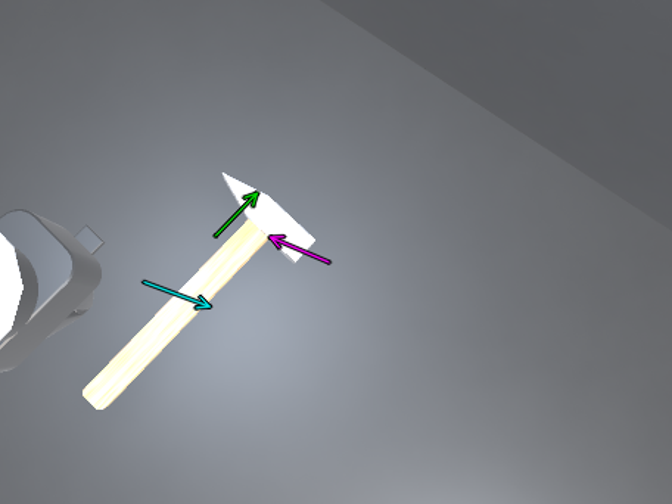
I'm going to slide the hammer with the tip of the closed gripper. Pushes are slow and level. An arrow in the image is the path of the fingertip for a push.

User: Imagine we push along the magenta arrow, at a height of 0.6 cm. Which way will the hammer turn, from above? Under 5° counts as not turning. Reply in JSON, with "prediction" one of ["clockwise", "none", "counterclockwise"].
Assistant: {"prediction": "none"}
